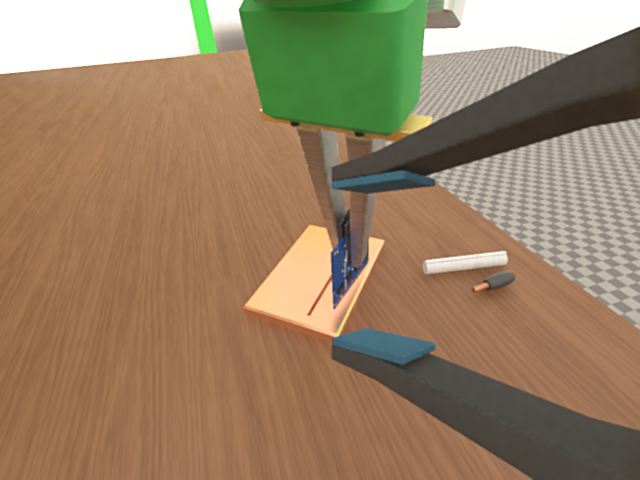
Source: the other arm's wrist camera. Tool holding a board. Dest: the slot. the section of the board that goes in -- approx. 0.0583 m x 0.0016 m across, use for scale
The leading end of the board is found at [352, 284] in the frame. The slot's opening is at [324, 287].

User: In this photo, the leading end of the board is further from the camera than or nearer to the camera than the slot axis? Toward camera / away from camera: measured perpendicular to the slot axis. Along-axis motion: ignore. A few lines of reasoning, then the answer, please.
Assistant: Lower end at [352, 284], slot at [324, 287]
Gap along the axis ≈ 6.0 mm
Pushed straight in, it lands at [352, 290]
Its miss has a component of 2.5 px nearer to the camera
Scale that way ≈ 0.93 px/mm
Offset = 2.5 / 0.93 = 2.7 mm
=> Nearer
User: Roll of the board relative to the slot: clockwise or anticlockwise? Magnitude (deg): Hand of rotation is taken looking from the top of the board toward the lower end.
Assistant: Clockwise, 6 degrees
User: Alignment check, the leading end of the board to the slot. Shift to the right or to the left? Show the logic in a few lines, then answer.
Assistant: Lower end at [352, 284], slot at [324, 287]
Gap along the axis ≈ 6.0 mm
Pushed straight in, it lands at [352, 290]
Its miss has a component of 27.3 px to the right
Scale that way ≈ 1.34 px/mm
Offset = 27.3 / 1.34 = 20.4 mm
=> Left
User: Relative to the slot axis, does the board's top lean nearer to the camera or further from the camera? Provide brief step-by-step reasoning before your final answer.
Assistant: Lower end at [352, 284]
10 mm back along its center line: [352, 273]
If it were straight, that would be at [352, 273]
The difference has a component of 0.4 px further from the camera
At about 0.92 px/mm, that's 0.4 / 0.92 = 0.4 mm
Its top leans asin(0.4 / 10) = 2° that way, so its lower end points nearer to the camera
=> Further
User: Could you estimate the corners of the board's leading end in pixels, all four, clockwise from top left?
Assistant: [366, 262], [368, 263], [335, 308], [333, 308]
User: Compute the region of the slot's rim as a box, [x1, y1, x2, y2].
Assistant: [306, 263, 340, 316]
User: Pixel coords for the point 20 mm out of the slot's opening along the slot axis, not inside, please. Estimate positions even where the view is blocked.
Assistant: [323, 267]
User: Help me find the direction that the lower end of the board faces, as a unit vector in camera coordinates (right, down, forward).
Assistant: [0.06, 0.84, 0.55]
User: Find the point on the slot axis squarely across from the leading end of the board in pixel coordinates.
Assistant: [324, 281]
